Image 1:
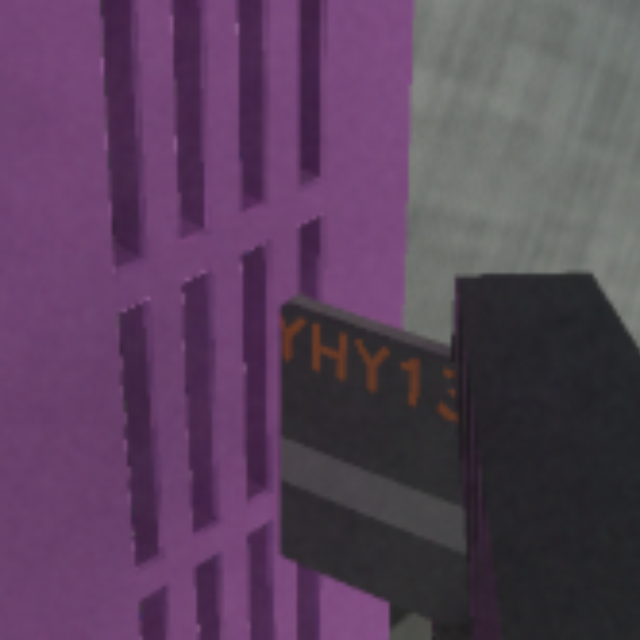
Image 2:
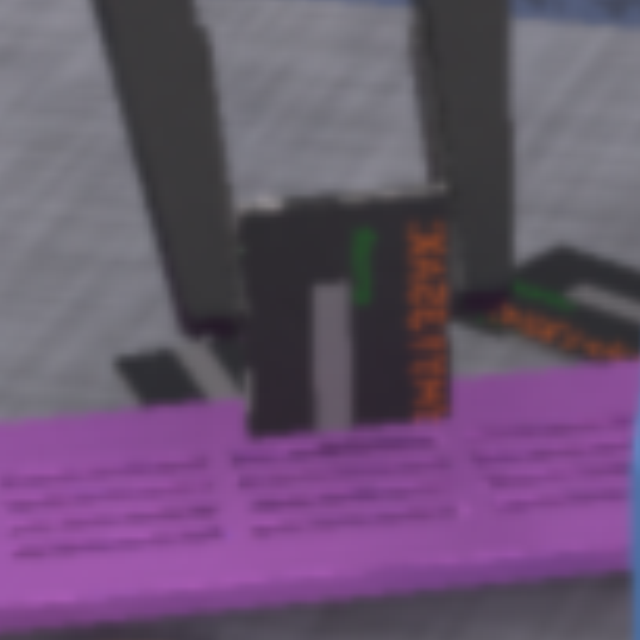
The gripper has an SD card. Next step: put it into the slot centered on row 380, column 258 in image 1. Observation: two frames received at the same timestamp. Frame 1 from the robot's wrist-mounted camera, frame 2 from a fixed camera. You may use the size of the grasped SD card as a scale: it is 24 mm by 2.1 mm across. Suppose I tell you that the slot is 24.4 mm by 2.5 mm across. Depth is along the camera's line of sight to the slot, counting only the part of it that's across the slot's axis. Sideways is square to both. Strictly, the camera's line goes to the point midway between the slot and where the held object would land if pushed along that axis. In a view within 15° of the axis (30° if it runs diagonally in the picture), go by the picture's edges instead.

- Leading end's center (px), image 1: [286, 431]
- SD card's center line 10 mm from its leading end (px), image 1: [399, 475]
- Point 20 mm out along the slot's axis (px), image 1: [450, 483]
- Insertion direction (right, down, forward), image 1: [-0.72, -0.21, 0.66]
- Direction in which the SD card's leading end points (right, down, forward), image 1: [-0.83, -0.18, 0.53]
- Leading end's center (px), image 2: [348, 425]
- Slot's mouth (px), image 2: [351, 495]
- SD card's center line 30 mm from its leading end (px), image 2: [343, 211]
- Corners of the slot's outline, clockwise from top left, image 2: [246, 500], [452, 480], [456, 489], [249, 509]
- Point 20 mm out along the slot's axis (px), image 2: [345, 339]
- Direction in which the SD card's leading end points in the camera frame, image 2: [0.05, 0.83, 0.56]
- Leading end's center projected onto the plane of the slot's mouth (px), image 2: [350, 479]
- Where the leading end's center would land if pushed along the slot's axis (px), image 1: [222, 395]

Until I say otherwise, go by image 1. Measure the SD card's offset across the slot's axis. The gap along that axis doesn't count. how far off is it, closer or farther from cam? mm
closer, 3.2 mm

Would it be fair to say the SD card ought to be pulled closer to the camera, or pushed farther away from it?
pushed

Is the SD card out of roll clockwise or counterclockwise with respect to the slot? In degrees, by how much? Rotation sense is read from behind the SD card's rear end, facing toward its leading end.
0 degrees

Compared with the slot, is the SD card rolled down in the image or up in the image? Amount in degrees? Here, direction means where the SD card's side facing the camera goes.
0 degrees

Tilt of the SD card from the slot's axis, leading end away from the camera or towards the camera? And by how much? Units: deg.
Towards, 7 degrees
